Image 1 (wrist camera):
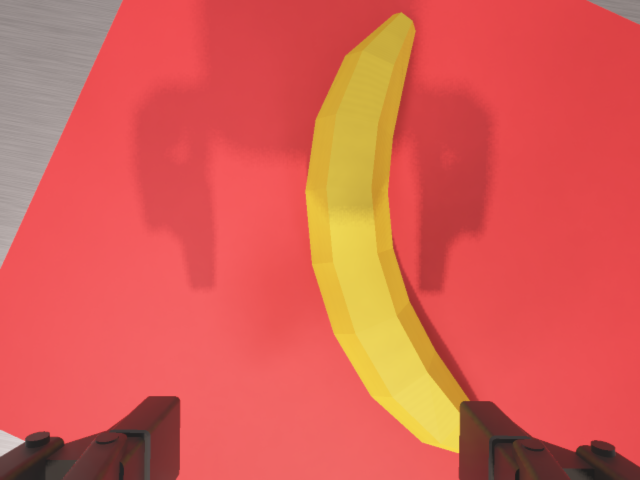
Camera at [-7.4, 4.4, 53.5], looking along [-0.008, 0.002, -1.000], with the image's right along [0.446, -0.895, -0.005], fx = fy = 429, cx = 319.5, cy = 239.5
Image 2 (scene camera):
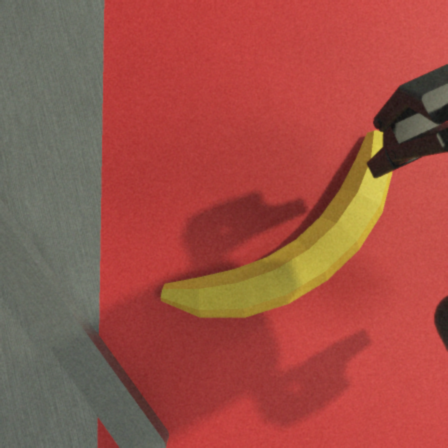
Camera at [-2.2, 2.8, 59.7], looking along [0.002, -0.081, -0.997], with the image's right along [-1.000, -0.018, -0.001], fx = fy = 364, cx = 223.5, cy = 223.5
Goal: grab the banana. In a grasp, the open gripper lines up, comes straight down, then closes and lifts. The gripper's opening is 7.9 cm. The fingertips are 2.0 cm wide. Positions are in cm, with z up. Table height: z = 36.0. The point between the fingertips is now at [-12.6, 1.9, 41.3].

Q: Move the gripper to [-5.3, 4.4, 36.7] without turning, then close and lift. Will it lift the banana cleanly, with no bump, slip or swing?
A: Yes.
